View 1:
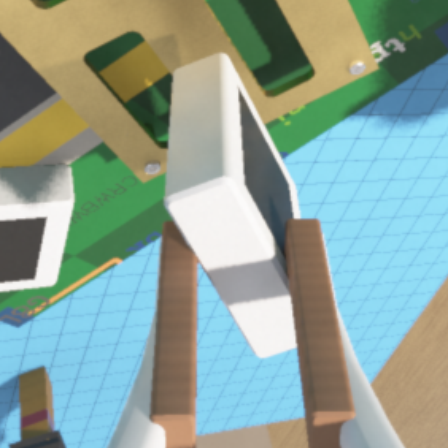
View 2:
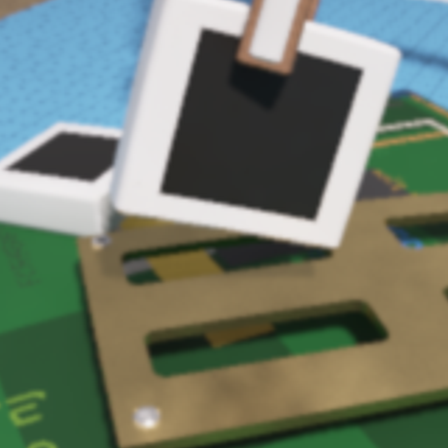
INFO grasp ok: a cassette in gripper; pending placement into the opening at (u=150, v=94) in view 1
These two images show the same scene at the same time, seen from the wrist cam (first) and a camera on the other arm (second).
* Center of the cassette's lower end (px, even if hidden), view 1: [236, 131]
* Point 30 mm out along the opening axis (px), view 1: [172, 197]
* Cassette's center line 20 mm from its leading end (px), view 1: [239, 193]
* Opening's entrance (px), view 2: [226, 254]
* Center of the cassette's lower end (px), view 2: [224, 220]
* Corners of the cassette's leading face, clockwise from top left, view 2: [111, 192], [314, 227], [334, 249], [118, 213]
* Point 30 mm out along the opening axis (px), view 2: [225, 129]
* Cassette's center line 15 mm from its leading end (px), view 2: [244, 147]
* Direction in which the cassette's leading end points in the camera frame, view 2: [-0.27, 0.84, 0.46]
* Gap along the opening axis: 18 mm
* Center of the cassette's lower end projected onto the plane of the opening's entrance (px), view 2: [225, 298]
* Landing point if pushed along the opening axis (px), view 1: [218, 74]

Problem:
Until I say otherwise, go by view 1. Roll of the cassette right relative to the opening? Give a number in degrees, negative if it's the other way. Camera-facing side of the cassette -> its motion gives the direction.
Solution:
1

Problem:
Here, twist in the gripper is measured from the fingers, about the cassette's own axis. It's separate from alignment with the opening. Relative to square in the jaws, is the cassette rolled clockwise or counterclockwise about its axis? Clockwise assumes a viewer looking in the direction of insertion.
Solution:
Counterclockwise

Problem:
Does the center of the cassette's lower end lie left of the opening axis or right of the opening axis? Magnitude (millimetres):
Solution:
18 mm right

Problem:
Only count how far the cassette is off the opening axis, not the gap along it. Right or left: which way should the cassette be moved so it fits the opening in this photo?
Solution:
left

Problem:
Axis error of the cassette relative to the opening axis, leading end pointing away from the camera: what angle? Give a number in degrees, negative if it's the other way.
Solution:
16

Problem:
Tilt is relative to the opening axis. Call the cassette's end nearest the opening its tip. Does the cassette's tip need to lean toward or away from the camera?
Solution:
It needs to lean toward the camera.
